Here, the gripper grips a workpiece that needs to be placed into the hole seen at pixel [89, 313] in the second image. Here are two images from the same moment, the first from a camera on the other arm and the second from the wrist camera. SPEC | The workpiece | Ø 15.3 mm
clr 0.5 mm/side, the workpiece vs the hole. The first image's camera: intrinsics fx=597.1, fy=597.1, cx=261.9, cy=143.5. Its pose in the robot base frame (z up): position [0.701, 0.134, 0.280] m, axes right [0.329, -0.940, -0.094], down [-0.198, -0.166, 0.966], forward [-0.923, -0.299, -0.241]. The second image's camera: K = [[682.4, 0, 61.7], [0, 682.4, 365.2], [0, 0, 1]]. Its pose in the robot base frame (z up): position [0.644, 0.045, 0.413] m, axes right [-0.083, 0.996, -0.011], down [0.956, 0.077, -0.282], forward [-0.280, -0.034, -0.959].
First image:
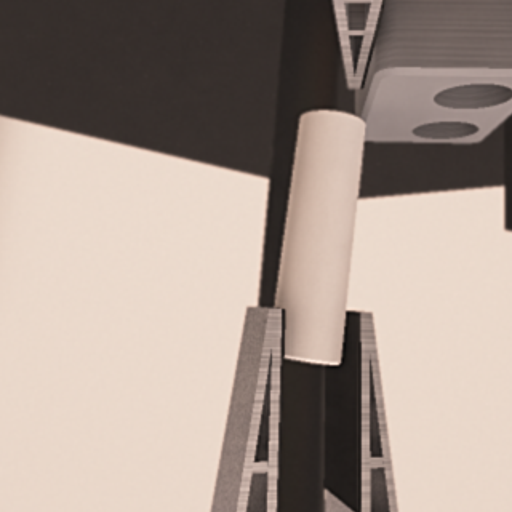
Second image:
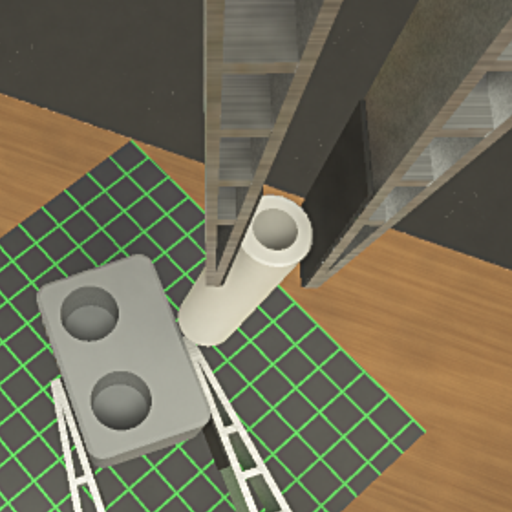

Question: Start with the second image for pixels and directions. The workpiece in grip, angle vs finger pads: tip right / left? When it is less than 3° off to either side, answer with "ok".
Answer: Left

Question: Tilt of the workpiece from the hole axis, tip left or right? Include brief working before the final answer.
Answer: Tip at [206, 318]
50 mm back along its center line: [269, 236]
If it were straight, that would be at [241, 237]
The difference has a component of 27.8 px right
At about 5.14 px/mm, that's 27.8 / 5.14 = 5.4 mm
Its back end leans asin(5.4 / 50) = 6° that way, so its tip points left
=> Left

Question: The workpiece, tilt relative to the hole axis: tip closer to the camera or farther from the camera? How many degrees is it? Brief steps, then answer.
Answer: Tip at [206, 318]
50 mm back along its center line: [269, 236]
If it were straight, that would be at [241, 237]
The difference has a component of 5.3 px farther from the camera
At about 4.6 px/mm, that's 5.3 / 4.6 = 1.2 mm
Its back end leans asin(1.2 / 50) = 1° that way, so its tip points closer to the camera
=> 1° closer

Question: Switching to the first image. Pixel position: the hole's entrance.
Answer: [445, 130]

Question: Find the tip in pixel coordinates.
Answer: [332, 122]

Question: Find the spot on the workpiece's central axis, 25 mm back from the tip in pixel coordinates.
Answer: [320, 227]

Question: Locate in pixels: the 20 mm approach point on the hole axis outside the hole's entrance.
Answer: [448, 209]

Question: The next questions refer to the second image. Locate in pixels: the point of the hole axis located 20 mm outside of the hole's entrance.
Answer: [87, 286]

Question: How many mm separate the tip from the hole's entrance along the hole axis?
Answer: 2.1 mm

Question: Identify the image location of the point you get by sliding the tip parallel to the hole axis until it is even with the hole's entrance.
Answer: [205, 321]

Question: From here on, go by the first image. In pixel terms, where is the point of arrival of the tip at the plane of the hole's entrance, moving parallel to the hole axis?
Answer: [332, 113]

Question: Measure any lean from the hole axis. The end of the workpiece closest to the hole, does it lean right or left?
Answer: It leans right.

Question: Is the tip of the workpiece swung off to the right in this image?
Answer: Yes.
